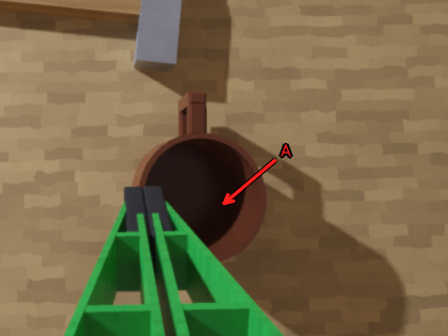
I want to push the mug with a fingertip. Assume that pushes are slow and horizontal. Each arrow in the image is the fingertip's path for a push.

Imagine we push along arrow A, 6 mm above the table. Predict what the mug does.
It slides, and turns clockwise by about 30° (seen from above).
